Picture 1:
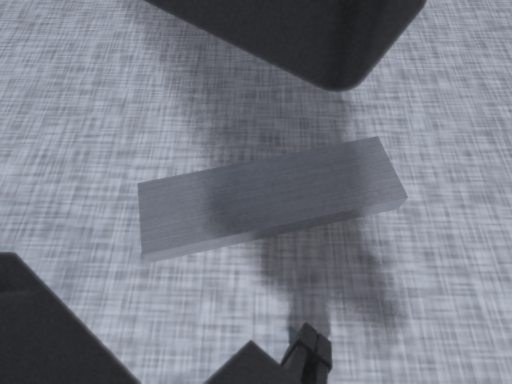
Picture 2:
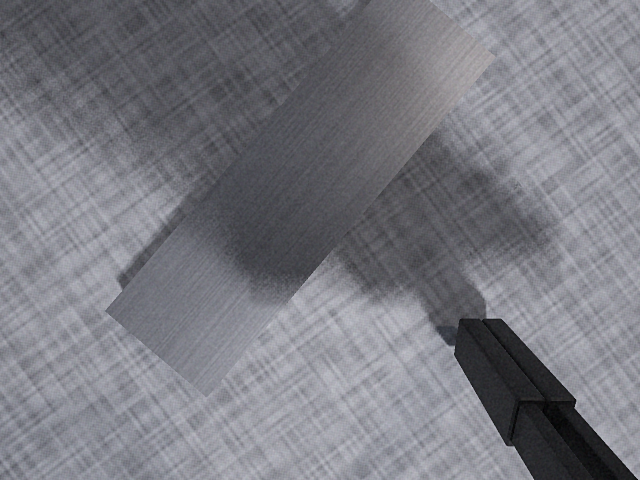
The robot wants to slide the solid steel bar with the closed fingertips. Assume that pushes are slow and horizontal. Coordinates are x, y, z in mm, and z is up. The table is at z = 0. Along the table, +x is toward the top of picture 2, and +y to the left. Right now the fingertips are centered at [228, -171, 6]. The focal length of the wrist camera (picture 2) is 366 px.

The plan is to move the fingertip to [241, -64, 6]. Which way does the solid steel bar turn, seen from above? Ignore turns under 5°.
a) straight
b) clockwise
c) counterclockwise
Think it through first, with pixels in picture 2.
The push goes from [477, 337] to [158, 298].
In picture 2, it goes mostly left.
The center of mass is at [302, 186].
The push's line passes below the center of mass.
Pushing left, below the center of mass, turns it clockwise.
Answer: b
